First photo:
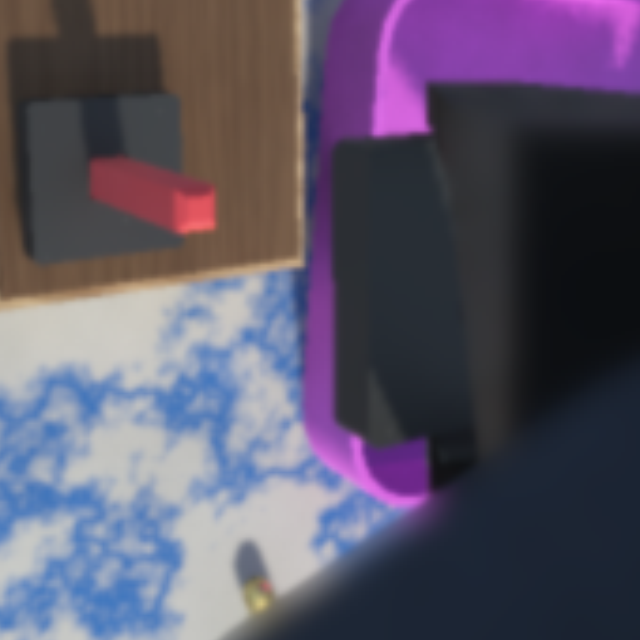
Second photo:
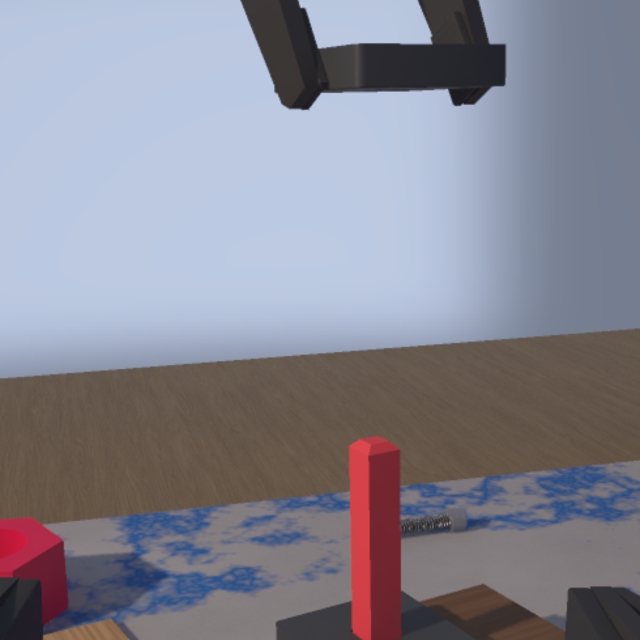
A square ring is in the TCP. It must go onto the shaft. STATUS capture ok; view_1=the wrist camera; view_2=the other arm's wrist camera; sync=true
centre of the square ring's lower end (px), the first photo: [449, 267]
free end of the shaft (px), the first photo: [199, 209]
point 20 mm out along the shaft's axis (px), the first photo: [254, 229]
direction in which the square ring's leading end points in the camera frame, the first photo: [-0.49, -0.12, 0.86]
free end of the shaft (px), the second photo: [374, 440]
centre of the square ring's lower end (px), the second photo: [386, 90]
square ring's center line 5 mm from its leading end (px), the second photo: [386, 62]
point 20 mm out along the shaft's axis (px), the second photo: [373, 343]
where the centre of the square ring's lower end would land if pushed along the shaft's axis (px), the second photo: [389, 437]
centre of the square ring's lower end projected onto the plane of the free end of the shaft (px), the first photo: [197, 187]
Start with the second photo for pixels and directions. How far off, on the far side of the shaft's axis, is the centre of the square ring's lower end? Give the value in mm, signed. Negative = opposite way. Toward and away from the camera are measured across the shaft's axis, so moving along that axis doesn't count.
2.1
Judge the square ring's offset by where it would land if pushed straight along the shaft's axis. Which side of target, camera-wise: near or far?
Far.
